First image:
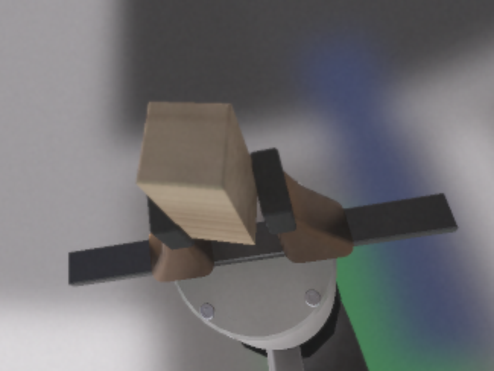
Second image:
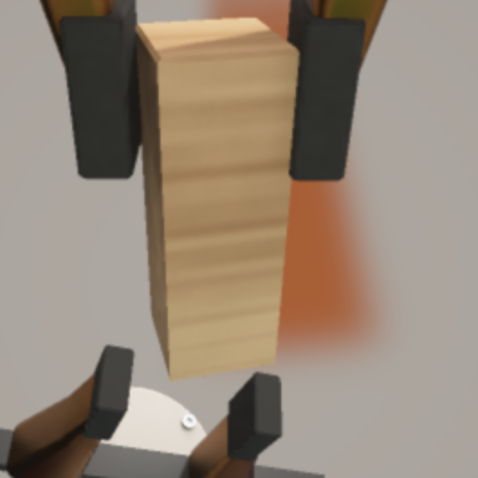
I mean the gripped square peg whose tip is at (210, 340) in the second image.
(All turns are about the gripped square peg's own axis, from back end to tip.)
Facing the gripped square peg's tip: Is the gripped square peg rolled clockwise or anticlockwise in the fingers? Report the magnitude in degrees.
clockwise, 15°
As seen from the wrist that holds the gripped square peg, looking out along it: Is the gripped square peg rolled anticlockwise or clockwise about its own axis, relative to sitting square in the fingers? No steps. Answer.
anticlockwise
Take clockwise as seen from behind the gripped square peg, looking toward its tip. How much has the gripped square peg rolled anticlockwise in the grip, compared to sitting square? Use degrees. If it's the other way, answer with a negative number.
15
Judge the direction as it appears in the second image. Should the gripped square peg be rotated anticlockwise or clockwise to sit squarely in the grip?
clockwise
